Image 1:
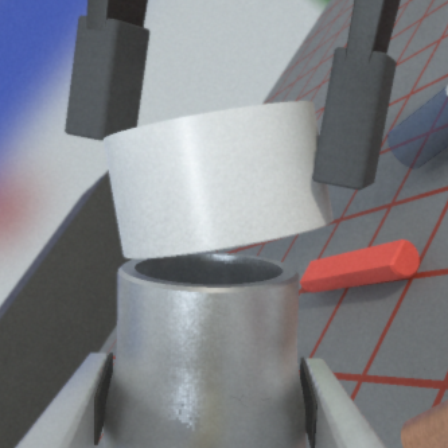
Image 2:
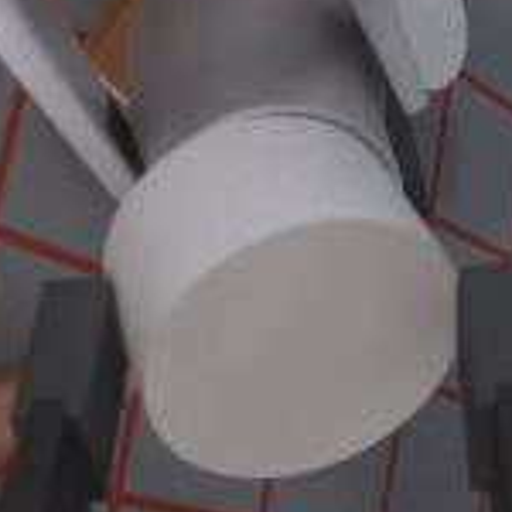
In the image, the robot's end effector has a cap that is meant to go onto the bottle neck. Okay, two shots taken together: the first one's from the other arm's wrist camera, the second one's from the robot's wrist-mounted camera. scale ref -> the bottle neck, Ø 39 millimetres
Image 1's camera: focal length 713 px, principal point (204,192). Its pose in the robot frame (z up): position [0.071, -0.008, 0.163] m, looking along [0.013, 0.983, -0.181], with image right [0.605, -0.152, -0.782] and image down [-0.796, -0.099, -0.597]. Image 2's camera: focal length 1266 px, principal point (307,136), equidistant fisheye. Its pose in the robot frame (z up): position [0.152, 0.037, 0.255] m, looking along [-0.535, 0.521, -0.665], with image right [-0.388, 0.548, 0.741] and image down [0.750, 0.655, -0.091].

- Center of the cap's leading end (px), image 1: (228,237)
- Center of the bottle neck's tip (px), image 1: (208,267)
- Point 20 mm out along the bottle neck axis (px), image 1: (211,175)
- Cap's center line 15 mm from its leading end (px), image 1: (216,168)
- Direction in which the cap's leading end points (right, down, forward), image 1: [0.17, 0.99, 0.02]
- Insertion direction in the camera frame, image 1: [-0.02, 1.00, 0.10]
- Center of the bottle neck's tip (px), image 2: (277,217)
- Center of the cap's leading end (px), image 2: (252,247)
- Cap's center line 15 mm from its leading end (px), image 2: (285,311)
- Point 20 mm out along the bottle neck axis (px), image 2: (293,304)
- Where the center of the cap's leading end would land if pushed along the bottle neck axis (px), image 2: (248,219)
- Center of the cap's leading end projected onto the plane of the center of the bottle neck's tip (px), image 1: (227,270)
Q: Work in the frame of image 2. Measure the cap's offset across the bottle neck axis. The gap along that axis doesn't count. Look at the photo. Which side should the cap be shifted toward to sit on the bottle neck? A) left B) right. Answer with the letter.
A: B
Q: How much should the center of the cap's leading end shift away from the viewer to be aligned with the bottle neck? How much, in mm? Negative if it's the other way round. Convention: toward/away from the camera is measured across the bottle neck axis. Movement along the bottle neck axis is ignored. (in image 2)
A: +1
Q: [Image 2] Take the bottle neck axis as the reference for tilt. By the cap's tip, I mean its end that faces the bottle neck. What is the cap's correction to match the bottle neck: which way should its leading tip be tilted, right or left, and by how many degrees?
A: Right, 12 degrees
